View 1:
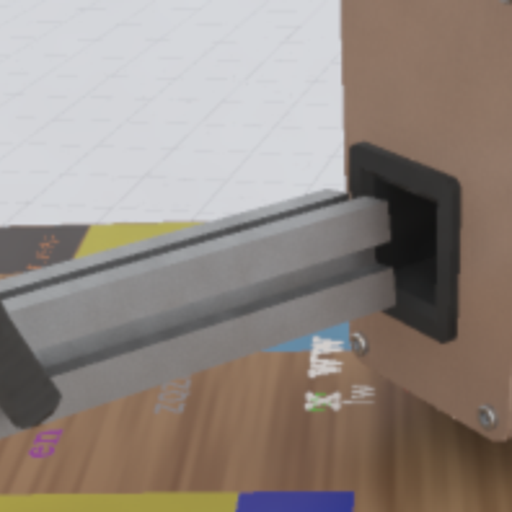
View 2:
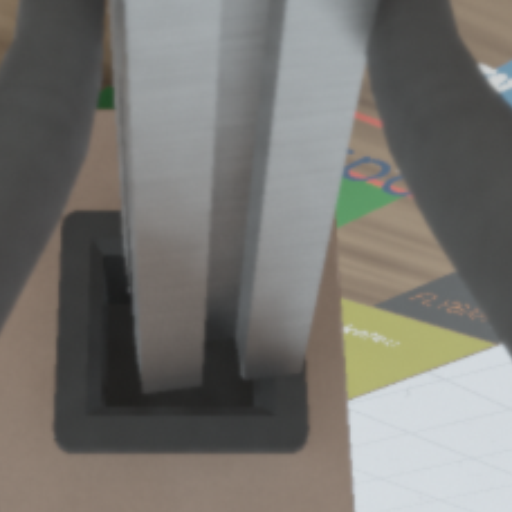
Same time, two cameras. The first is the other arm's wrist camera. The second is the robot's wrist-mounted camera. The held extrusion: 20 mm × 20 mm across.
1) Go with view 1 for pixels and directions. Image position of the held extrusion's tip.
x=361, y=246

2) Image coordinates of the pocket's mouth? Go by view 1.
x=398, y=244

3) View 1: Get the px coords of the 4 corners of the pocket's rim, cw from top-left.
x=366, y=178, x=431, y=206, x=430, y=310, x=368, y=278

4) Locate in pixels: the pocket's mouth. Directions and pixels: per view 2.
x=180, y=323

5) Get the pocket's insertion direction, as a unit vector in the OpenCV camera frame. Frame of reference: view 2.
[0.00, 0.57, 0.82]

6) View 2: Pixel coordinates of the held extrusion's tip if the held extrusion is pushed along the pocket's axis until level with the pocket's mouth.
x=209, y=324

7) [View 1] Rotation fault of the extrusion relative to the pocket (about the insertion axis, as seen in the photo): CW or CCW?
CCW

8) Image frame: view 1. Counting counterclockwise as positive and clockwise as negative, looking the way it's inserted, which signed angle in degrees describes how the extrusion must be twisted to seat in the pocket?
-7.6°

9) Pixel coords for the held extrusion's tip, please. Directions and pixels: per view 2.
x=210, y=306

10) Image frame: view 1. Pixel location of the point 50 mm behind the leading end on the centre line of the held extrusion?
x=140, y=314

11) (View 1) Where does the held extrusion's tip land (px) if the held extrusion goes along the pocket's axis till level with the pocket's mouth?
x=386, y=238

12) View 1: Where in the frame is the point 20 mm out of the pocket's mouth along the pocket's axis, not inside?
x=315, y=270

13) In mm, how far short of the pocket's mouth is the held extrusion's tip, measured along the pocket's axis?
6 mm

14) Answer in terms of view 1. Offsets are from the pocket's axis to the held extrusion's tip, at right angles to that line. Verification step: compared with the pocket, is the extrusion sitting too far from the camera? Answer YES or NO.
YES

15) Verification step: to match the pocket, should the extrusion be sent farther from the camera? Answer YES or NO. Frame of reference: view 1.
NO

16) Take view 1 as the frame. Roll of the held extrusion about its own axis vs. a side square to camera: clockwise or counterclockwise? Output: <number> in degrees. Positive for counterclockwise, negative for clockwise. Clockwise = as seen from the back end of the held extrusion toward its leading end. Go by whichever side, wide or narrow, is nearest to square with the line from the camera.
-17.9

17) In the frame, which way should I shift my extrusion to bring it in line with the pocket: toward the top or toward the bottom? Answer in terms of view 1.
bottom

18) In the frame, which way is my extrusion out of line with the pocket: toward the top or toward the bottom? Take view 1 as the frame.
top

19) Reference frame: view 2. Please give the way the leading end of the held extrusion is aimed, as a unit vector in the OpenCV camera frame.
[0.00, 0.56, 0.83]
